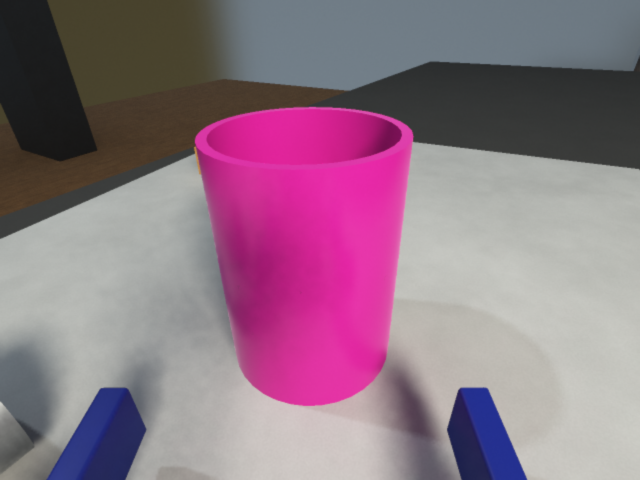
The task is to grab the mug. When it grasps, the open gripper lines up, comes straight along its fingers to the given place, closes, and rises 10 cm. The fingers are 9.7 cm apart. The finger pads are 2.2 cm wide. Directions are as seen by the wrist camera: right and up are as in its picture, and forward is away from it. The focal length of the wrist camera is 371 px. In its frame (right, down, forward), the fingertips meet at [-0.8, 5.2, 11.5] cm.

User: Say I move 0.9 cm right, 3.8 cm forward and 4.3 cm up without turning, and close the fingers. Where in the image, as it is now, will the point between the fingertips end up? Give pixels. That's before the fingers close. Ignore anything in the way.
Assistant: [323, 263]

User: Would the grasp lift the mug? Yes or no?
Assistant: Yes

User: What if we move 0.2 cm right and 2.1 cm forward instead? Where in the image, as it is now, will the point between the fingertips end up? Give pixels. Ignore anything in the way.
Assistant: [303, 382]
